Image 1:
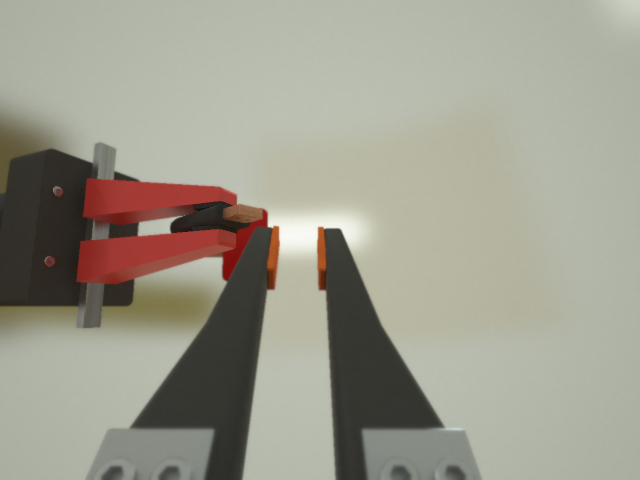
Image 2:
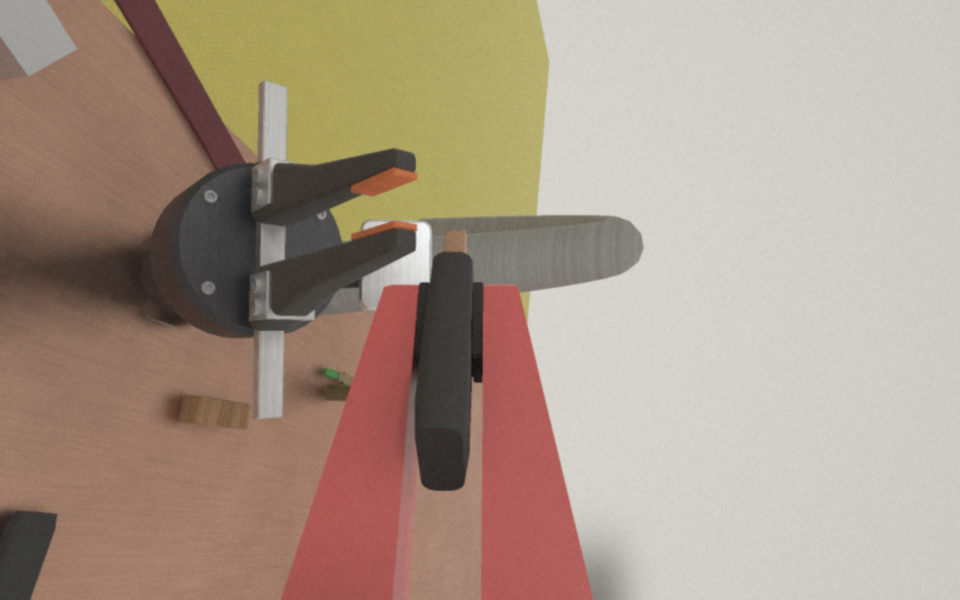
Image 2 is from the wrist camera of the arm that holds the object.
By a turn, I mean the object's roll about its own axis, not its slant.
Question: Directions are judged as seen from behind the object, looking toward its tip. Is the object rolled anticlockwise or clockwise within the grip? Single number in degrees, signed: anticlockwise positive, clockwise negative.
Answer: 0

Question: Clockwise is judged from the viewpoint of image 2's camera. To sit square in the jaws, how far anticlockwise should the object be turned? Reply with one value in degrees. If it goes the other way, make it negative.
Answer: 0
